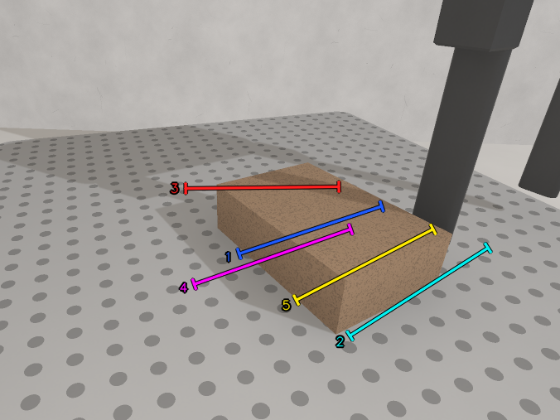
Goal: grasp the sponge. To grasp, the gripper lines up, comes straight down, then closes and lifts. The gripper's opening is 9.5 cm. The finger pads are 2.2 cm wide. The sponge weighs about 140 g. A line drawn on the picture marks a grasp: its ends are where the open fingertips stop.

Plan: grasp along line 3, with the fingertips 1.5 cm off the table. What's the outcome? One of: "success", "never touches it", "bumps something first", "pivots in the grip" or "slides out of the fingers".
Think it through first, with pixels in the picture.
Open fingertips: (185, 188) and (338, 186)
Way in: clear.
The fingers overlap it by 1.3 cm from their tips.
They meet a corner or a slope.
That's too steep for friction to hold.
Answer: slides out of the fingers
